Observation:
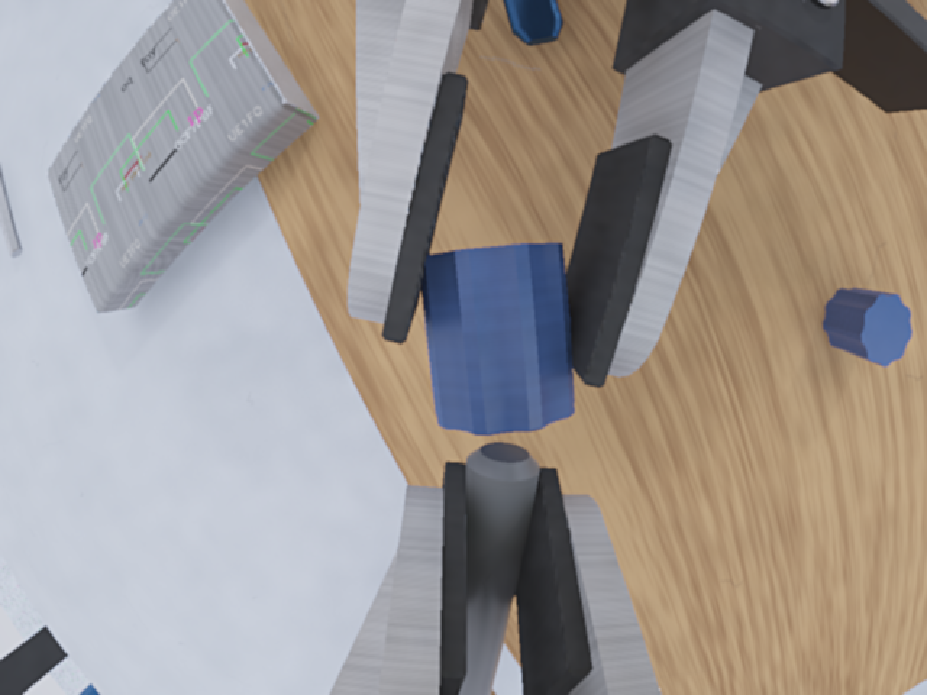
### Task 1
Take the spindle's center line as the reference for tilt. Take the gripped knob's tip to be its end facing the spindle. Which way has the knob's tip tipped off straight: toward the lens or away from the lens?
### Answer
Toward the lens, by 3°.
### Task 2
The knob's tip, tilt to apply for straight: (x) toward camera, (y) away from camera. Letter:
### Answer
y
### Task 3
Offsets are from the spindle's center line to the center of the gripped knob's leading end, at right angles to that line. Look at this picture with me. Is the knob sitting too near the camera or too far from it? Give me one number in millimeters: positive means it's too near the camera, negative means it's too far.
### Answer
-2.2 mm
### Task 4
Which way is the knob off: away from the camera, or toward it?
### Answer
away
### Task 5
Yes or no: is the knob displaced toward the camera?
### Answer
No
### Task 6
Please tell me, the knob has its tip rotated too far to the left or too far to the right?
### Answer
Too far to the right.
